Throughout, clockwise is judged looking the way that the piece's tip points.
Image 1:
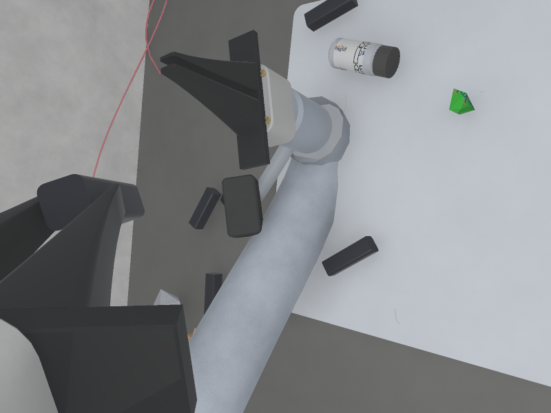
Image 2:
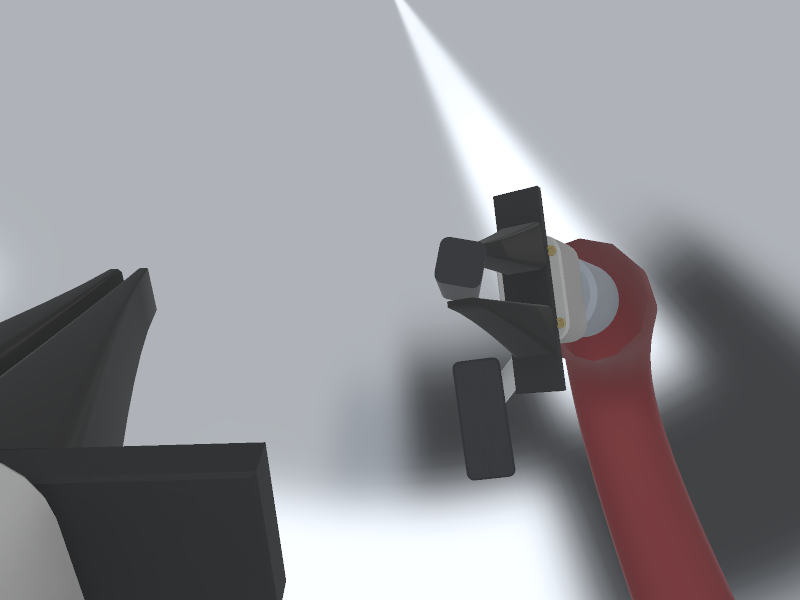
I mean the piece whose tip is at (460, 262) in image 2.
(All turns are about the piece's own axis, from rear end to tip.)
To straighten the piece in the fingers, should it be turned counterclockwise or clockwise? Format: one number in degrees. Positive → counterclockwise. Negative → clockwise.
-16.7
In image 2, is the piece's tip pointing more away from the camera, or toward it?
toward
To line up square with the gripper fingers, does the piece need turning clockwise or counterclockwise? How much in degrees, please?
clockwise, 16.7 degrees
